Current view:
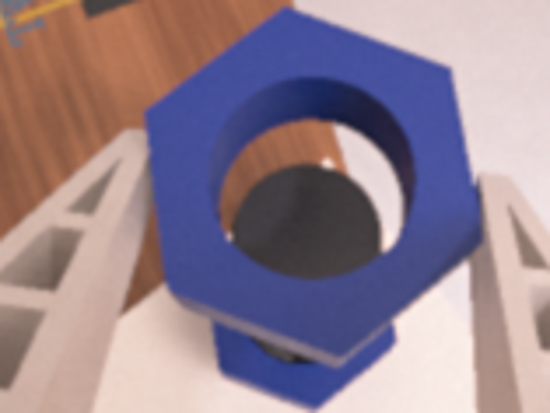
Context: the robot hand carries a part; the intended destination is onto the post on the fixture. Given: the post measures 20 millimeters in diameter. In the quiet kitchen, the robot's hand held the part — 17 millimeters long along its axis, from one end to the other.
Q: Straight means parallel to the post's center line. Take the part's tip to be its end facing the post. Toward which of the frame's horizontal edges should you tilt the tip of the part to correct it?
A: Toward the bottom edge
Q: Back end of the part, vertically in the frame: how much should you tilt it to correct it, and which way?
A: 2°, up
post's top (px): (307, 235)
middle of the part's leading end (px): (310, 208)
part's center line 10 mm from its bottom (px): (311, 190)
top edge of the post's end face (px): (308, 166)
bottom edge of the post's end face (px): (306, 305)
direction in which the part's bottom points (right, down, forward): [-0.06, 0.25, 0.97]
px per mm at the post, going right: 7.9
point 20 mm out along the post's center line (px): (312, 196)
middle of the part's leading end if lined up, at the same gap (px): (310, 209)
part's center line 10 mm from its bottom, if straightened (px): (313, 186)
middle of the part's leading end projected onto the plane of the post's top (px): (307, 234)
